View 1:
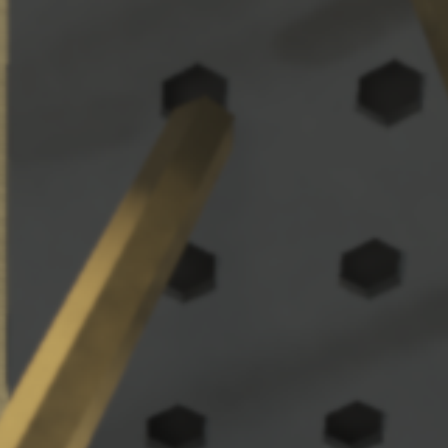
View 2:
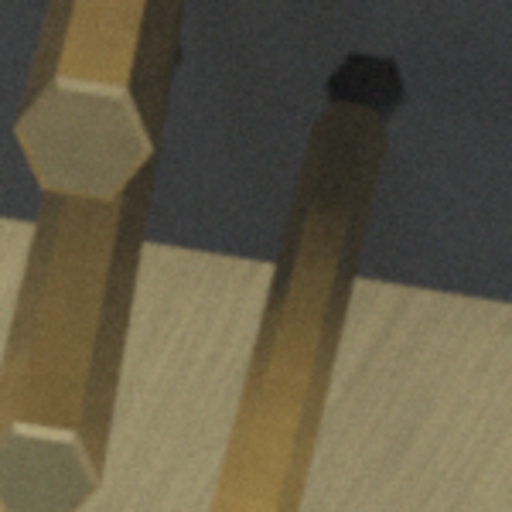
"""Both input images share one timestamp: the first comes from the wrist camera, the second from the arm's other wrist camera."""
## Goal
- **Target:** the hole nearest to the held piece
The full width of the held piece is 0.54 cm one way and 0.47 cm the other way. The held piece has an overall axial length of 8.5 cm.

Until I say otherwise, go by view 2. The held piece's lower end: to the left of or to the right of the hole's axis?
left

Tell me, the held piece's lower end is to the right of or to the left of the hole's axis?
left

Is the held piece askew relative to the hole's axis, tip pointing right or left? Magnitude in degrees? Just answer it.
right, 8.4°

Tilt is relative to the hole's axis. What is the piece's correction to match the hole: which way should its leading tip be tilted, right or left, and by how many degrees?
Left, 8.4 degrees

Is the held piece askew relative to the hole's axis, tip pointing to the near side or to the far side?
near side

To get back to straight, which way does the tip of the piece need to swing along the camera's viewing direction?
Away from the camera
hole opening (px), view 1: [195, 98]
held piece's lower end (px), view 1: [204, 127]
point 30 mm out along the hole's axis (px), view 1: [239, 306]
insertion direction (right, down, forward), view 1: [0.00, -0.60, 0.80]
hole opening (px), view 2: [365, 91]
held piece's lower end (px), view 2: [351, 127]
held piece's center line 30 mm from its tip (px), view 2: [269, 451]
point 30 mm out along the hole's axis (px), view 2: [358, 298]
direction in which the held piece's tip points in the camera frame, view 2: [0.22, -0.83, 0.51]
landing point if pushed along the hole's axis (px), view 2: [353, 89]
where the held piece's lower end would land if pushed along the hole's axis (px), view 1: [196, 89]

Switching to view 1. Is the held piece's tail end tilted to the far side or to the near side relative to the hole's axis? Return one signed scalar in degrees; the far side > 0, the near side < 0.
-9.8
